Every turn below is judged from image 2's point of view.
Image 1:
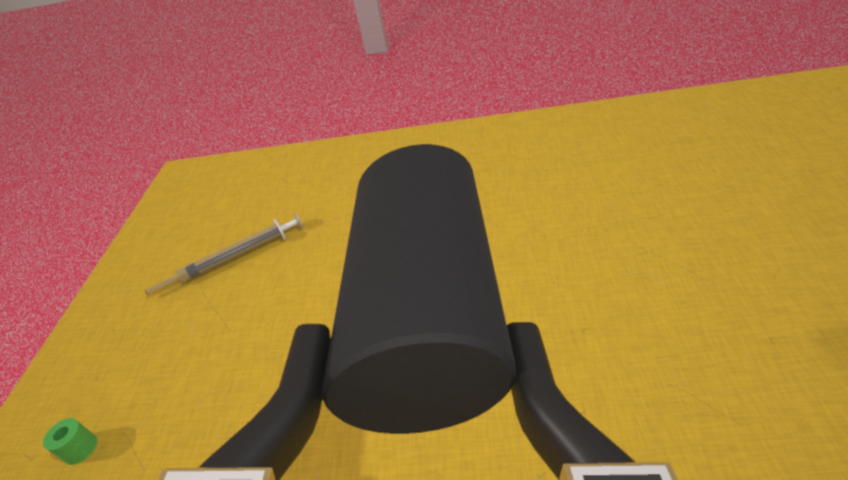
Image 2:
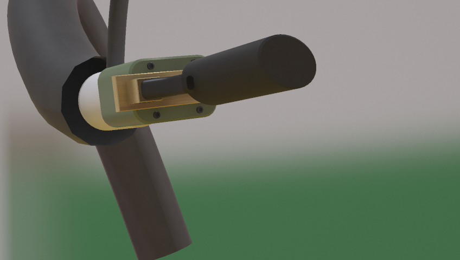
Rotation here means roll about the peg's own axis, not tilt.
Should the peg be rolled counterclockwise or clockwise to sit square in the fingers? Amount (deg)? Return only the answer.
Counterclockwise, 17.2 degrees
